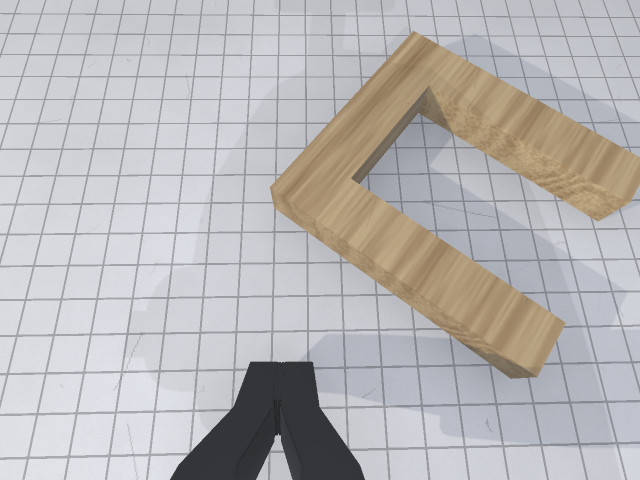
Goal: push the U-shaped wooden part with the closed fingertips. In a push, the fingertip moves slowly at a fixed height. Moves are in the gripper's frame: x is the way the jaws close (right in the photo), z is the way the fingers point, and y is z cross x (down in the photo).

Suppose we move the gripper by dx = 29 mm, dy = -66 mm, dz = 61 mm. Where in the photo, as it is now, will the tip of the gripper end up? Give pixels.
(356, 159)

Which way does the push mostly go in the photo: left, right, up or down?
up

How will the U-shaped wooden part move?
It slides, and turns clockwise by about 20° (seen from above).
